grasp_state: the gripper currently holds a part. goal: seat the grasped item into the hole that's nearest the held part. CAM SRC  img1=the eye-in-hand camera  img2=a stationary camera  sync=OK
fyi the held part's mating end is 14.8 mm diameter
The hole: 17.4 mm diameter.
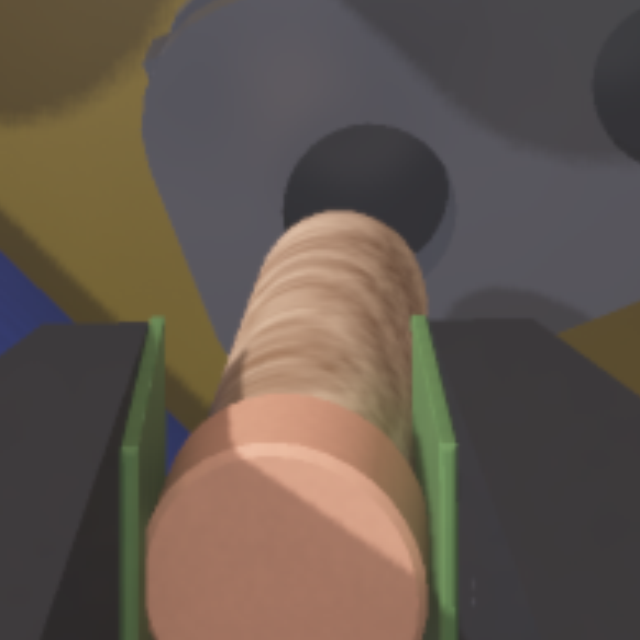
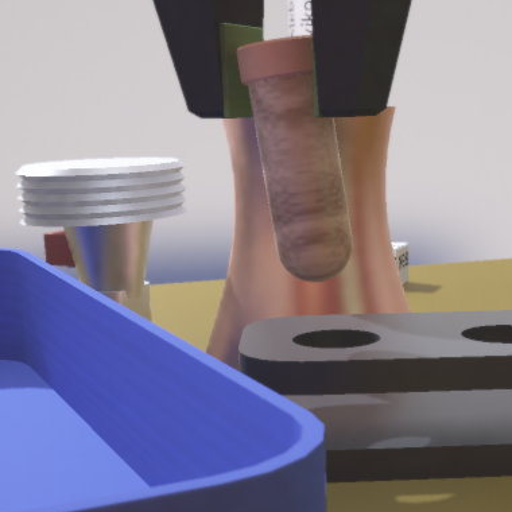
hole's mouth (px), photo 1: (369, 210)
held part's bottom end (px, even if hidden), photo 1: (348, 266)
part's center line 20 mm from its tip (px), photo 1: (325, 377)
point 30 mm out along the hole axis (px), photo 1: (394, 351)
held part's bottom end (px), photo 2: (320, 281)
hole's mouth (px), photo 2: (336, 338)
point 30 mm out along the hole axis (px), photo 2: (332, 183)
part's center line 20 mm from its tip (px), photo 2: (303, 177)
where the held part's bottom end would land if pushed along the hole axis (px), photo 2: (322, 338)
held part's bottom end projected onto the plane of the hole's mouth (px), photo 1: (343, 220)
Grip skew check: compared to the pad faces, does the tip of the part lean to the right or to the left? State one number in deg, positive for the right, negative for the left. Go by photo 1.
+8
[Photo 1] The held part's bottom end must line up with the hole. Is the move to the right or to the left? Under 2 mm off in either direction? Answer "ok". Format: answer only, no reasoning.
right
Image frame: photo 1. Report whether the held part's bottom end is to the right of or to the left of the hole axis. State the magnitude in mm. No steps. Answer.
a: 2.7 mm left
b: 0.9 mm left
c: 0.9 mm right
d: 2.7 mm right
a
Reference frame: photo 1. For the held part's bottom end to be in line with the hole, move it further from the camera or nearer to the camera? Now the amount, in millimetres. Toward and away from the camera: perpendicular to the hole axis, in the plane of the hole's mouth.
0.6 mm nearer
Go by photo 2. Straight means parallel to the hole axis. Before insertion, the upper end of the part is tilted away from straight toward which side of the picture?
Left
